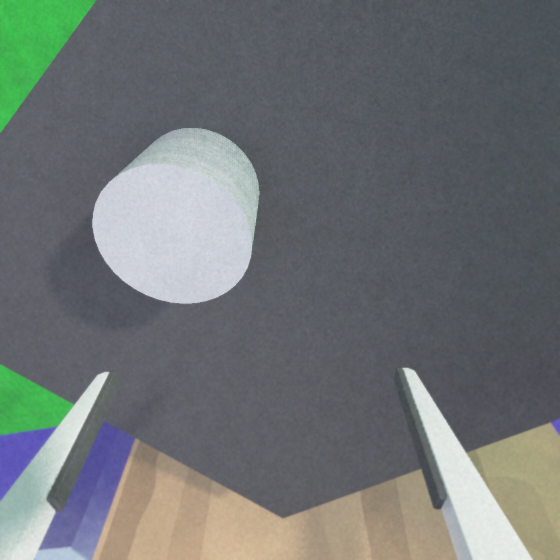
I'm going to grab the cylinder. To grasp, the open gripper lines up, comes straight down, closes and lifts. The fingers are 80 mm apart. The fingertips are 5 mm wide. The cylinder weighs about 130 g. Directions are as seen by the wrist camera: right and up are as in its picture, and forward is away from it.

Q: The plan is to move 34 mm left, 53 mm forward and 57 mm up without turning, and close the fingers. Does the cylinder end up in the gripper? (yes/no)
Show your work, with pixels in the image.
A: Open fingertips: (95, 213) and (278, 209)
Their height above the table: 26 mm
Way in: clear.
The fingers overlap it by 26 mm from their tips.
Width at the pads: 58 mm
Once gripped, the pads press on it head-on.
Weight: about 130 g
Center of mass: (188, 213), 1 mm horizontally from the middle of where it's gripped
The pads can hold that.
Answer: yes

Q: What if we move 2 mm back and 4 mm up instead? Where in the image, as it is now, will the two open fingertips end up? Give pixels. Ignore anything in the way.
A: (113, 363) and (395, 359)

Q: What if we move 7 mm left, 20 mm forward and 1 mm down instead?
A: (124, 363) and (356, 360)

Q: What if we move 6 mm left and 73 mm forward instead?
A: (172, 337) and (335, 334)

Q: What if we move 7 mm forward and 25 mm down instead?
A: (129, 451) and (386, 449)

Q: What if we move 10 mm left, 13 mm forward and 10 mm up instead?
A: (104, 334) and (350, 331)
